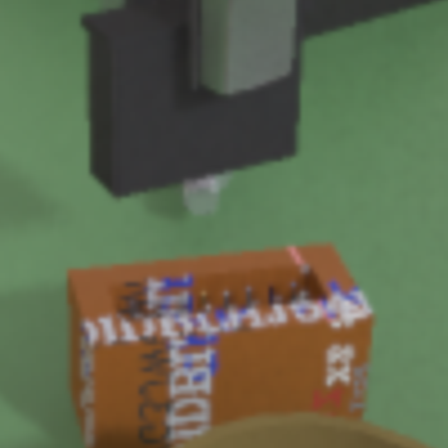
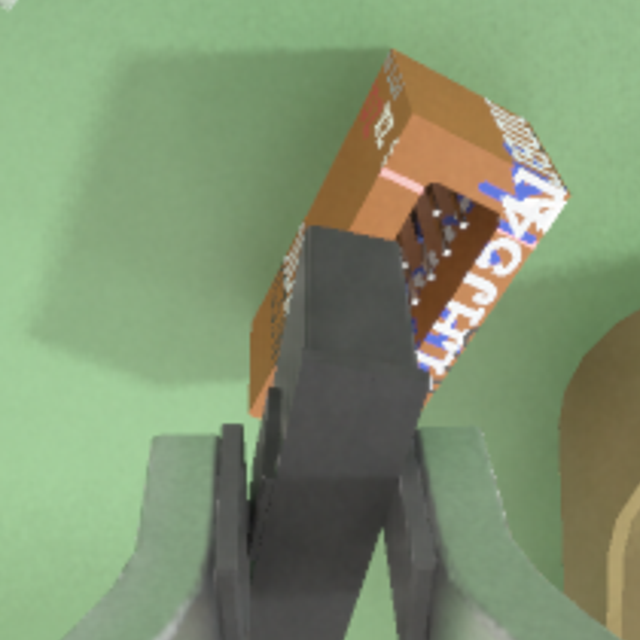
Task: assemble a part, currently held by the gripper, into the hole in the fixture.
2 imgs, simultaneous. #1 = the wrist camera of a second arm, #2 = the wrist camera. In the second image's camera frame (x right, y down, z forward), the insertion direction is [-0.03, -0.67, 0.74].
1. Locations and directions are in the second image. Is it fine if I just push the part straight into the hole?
No. Roll the part 15° clockwise, as seen from its back end. Shift the part 10.8 mm right and 5.2 mm farther from the camera. Then guide it straight in.
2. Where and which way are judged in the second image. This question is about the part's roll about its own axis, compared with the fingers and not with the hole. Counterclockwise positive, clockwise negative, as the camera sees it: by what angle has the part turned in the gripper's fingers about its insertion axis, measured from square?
-12°
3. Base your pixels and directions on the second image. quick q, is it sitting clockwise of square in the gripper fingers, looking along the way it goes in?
yes
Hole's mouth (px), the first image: [217, 292]
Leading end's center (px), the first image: [194, 165]
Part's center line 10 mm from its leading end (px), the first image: [195, 113]
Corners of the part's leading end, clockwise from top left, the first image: [86, 173], [267, 132], [299, 156], [114, 200]
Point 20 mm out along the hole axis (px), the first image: [222, 194]
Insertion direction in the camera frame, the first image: [0.00, 0.86, 0.50]
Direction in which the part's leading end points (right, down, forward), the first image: [0.01, 0.88, 0.47]
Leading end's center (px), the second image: [320, 370]
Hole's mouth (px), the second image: [396, 314]
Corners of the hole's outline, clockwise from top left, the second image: [429, 178], [505, 216], [368, 425], [301, 399]
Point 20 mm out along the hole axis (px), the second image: [412, 395]
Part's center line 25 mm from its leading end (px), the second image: [321, 502]
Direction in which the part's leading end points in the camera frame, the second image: [0.01, -0.66, 0.75]
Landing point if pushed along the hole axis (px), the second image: [314, 293]
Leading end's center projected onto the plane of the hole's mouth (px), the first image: [190, 257]
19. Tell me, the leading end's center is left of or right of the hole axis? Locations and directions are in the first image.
Left
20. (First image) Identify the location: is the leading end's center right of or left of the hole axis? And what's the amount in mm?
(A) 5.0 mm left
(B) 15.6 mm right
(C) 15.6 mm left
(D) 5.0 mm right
A
